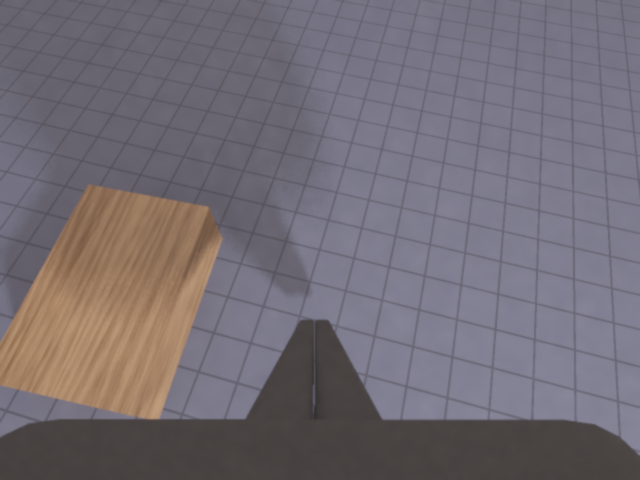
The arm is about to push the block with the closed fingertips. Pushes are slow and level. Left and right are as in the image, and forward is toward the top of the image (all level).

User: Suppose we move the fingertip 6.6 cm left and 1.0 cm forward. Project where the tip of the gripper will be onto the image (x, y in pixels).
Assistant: (151, 300)

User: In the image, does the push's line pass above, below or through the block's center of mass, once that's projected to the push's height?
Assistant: Through it

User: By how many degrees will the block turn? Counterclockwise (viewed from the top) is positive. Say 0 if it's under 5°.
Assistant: 0

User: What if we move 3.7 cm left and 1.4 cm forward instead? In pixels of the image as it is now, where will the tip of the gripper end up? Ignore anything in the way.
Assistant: (223, 292)

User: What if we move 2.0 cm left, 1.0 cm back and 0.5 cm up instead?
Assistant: (261, 348)
